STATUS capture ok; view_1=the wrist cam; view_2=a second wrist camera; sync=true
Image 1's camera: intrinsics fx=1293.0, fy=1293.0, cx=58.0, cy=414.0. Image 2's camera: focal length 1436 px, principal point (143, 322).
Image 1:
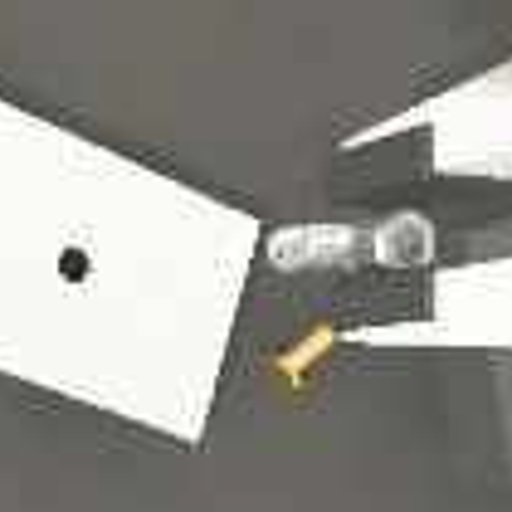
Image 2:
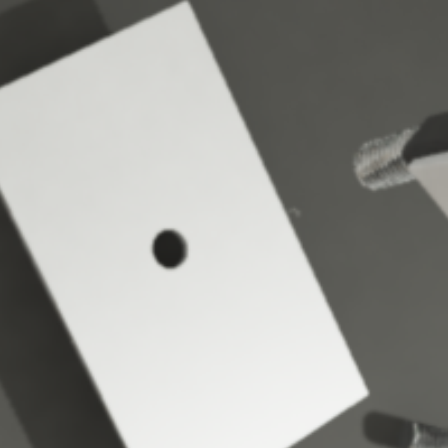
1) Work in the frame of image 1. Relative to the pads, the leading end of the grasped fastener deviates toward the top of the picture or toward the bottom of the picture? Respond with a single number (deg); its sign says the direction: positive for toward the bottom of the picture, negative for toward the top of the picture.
-6

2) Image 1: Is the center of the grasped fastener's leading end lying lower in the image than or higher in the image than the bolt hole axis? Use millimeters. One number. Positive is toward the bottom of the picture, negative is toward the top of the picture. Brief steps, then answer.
Leading end at (284, 248), bolt hole at (74, 264)
Gap along the axis ≈ 57.7 mm
Pushed straight in, it lands at (97, 281)
Its miss has a component of 20.2 px toward the bottom of the picture
Scale that way ≈ 5.61 px/mm
Offset = 20.2 / 5.61 = 3.6 mm
Final answer: 3.6

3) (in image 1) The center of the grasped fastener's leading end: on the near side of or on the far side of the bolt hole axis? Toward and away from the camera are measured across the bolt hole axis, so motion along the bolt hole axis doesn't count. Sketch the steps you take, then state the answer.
Image 1: leading end at (284, 248), bolt hole at (74, 264)
Image 2: leading end at (371, 166), bolt hole at (170, 249)
Let g be the gap along the axis, d the offset away from image 1's camera, and s the offset downward in image 1
s ≈ 3.6 mm
In image 1 it looks 29.1 mm out along the axis: 0.45 g + 0.89 d - 0.02 s = 29.1
In image 2 it looks 26.6 mm out along the axis: 0.46 g - 0.64 d + 0.61 s = 26.6
Solving: g = 57.9 mm, d = 3.5 mm
Final answer: far side

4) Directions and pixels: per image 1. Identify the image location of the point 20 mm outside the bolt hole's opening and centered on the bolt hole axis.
(128, 253)

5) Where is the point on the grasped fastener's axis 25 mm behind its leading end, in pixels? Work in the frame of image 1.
(405, 244)

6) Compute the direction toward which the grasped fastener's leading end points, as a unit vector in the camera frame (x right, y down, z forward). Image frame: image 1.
[-0.43, -0.10, 0.90]

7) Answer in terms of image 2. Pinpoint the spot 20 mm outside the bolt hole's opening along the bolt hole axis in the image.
(231, 237)

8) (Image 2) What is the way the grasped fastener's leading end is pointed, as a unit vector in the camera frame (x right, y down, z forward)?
[-0.48, 0.11, 0.87]

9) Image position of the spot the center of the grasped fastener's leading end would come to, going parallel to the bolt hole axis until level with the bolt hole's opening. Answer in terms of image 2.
(162, 217)
